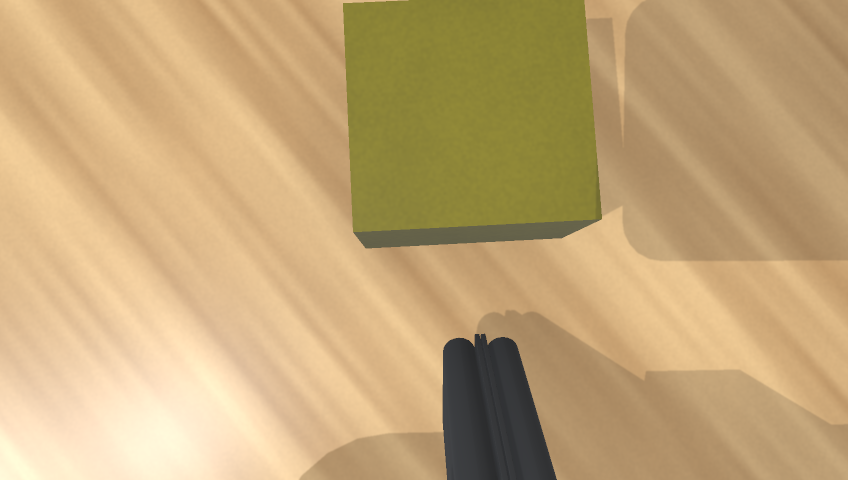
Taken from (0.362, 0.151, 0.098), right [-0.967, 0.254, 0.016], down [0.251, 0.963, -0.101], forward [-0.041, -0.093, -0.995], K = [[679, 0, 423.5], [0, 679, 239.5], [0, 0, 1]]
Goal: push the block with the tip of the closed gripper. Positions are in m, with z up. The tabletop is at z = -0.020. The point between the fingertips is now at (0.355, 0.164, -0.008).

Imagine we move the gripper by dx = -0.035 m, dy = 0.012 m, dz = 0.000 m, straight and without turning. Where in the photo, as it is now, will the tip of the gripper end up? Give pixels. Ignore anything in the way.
(718, 400)

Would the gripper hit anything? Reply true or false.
false

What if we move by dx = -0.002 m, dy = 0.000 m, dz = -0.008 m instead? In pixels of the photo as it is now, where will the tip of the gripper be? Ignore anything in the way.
(485, 374)

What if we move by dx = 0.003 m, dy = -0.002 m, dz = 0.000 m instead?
(459, 376)

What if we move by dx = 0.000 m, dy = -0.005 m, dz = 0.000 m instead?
(470, 351)
